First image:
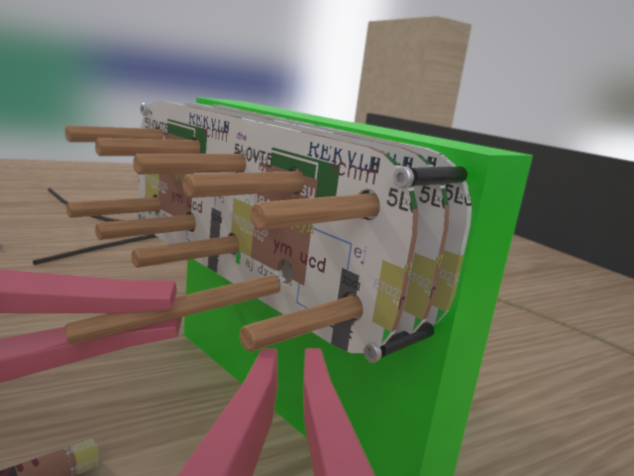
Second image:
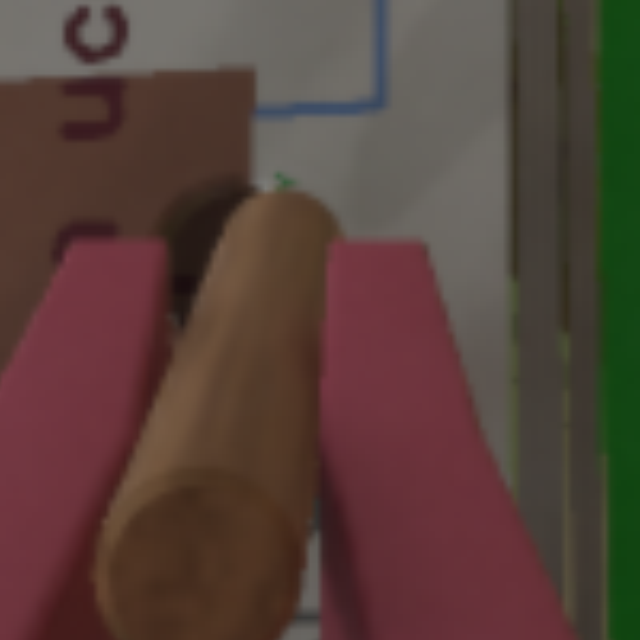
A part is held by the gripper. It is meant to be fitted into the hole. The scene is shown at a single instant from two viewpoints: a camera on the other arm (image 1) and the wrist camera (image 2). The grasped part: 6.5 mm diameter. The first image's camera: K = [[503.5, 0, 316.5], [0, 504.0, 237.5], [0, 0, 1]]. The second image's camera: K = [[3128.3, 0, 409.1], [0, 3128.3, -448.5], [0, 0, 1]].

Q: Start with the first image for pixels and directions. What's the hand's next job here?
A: Tilt the part's back end 24° nearer to the camera, pivoting on its leading end. Shift the part 3.3 mm toward the top of the picture and 1.7 mm nearer to the camera. Then push it straight in.
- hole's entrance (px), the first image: (284, 271)
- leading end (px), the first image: (277, 283)
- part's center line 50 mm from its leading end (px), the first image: (124, 320)
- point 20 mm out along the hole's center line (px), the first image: (235, 281)
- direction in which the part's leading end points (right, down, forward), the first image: [0.92, -0.20, 0.33]
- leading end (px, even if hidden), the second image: (283, 250)
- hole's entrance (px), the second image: (227, 262)
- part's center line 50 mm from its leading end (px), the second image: (228, 462)
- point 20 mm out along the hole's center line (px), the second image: (112, 177)
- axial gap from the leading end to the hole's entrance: 2.4 mm
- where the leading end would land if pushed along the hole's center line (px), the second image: (295, 260)
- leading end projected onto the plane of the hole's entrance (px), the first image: (283, 281)

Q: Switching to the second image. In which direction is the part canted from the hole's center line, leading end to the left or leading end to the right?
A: left

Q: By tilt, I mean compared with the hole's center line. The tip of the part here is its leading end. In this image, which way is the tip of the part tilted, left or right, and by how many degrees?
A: Left, 12 degrees
